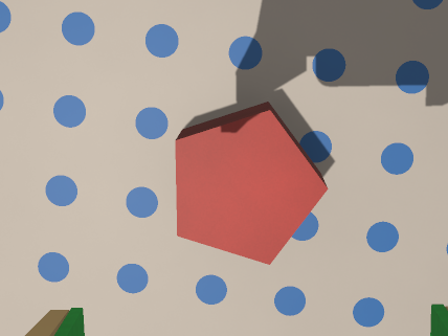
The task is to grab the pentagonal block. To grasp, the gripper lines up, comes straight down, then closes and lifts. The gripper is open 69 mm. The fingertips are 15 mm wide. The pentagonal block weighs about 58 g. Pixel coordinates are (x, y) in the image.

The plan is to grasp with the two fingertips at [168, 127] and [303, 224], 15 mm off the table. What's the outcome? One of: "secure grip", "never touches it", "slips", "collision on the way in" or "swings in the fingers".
secure grip
